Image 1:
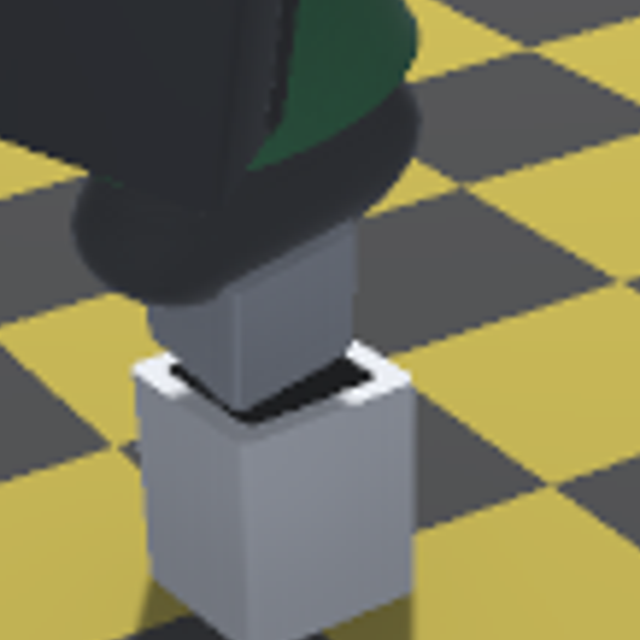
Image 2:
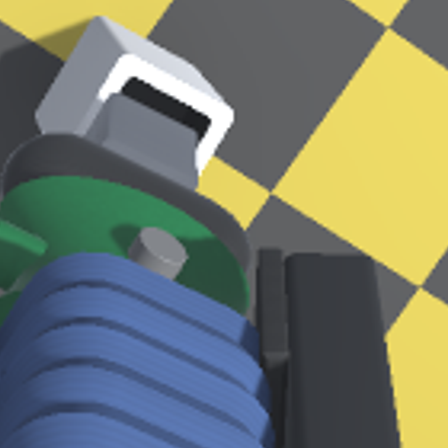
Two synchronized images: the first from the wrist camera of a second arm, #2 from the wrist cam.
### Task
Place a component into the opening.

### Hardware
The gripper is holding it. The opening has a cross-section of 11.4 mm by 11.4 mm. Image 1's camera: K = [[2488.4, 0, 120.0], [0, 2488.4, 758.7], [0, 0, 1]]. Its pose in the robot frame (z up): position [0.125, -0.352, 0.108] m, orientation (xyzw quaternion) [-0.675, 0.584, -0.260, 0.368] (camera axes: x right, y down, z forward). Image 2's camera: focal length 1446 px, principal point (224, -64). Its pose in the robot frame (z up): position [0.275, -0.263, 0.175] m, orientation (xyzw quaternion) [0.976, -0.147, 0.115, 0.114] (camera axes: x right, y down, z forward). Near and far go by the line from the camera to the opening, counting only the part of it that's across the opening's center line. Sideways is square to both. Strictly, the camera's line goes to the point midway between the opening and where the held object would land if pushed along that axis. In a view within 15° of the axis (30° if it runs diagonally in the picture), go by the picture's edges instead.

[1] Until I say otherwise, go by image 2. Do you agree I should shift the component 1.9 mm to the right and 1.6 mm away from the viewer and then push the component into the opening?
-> No. Swing the component's tail end 16° to the right, pivoting on its tip. Twist it 4° clockwise, as seen from its tail end. Then make that move, and push it straight in.
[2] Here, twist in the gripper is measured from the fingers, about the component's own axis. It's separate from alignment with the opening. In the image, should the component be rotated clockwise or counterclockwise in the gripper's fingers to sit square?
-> counterclockwise
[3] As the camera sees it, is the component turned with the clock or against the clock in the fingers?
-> with
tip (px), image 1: (249, 343)
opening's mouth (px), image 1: (270, 373)
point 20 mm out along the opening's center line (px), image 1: (258, 120)
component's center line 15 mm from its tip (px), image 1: (249, 182)
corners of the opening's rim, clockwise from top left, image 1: (166, 368), (289, 324), (376, 377), (249, 425)
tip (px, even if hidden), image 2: (132, 148)
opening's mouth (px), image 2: (146, 140)
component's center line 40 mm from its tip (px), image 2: (117, 367)
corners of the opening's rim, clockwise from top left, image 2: (130, 76), (212, 120), (161, 202), (79, 160)
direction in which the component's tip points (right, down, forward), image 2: [-0.03, -0.34, 0.94]
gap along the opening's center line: 3.6 mm
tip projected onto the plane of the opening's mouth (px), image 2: (126, 138)
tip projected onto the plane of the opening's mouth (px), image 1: (251, 386)
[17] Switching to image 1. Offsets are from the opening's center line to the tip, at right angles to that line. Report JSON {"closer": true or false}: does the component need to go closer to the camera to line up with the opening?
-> {"closer": false}
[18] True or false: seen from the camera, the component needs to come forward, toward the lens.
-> False
